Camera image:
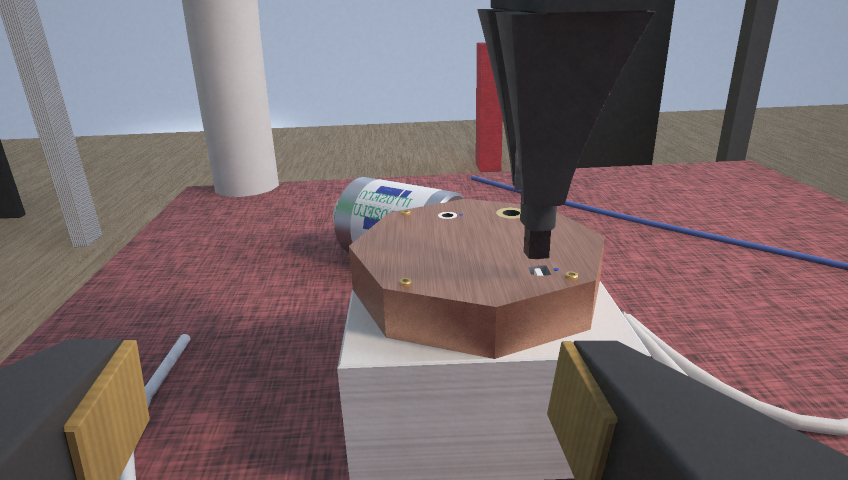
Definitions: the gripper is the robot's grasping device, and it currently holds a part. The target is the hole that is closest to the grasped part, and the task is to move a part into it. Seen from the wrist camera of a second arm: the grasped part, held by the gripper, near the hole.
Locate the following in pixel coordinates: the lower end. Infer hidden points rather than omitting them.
(535, 254)

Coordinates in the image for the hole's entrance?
(539, 270)

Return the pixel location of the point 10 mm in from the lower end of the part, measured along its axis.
(537, 229)

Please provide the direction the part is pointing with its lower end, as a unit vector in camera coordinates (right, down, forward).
[0.03, 0.92, 0.40]

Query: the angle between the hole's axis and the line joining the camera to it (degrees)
63

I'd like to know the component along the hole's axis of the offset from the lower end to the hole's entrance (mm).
9.3

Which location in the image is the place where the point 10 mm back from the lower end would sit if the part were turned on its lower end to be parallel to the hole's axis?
(537, 229)

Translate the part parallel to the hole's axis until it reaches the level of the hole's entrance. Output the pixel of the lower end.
(534, 277)

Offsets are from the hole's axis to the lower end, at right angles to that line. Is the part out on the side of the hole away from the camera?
No

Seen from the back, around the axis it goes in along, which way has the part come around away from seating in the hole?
Counterclockwise

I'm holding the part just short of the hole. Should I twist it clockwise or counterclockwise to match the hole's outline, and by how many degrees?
Clockwise, 8 degrees.

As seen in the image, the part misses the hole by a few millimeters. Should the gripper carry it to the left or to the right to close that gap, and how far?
To the right, 1.6 mm
